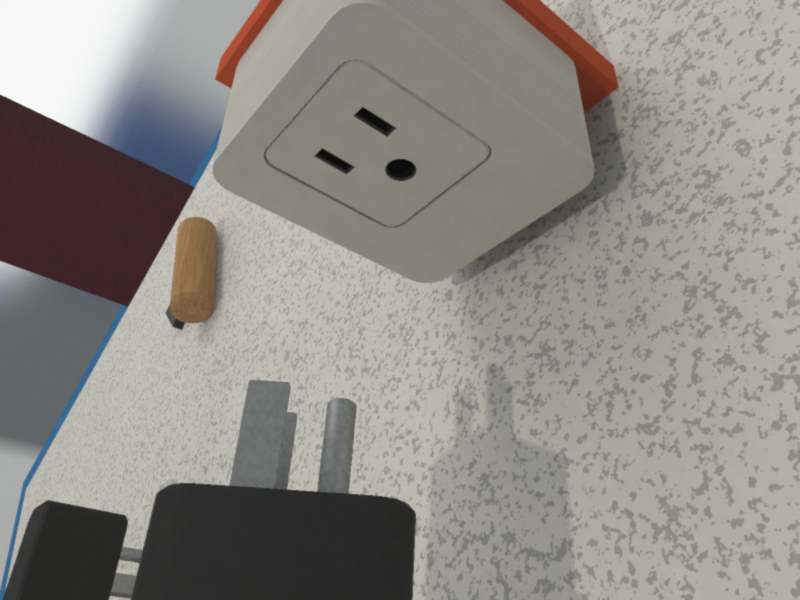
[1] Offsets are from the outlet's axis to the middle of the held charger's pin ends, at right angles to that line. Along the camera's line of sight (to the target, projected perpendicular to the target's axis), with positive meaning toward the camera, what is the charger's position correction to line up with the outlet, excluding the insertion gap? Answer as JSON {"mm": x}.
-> {"mm": 11.2}

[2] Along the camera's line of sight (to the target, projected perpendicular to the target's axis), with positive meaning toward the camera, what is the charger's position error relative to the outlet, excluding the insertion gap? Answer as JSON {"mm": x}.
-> {"mm": -11.2}

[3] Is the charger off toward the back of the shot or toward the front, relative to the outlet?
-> Toward the back

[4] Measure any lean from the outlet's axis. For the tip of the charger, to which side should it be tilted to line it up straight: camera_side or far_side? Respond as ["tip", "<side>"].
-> ["tip", "far_side"]

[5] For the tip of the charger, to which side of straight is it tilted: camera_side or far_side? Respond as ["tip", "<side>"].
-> ["tip", "camera_side"]

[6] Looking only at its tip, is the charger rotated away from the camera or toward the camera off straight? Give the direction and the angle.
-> Toward the camera, 2°

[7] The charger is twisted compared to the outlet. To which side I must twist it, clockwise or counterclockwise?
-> Clockwise

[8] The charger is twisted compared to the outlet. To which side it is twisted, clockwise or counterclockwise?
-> Counterclockwise

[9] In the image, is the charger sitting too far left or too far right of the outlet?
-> Left

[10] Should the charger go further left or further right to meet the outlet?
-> right
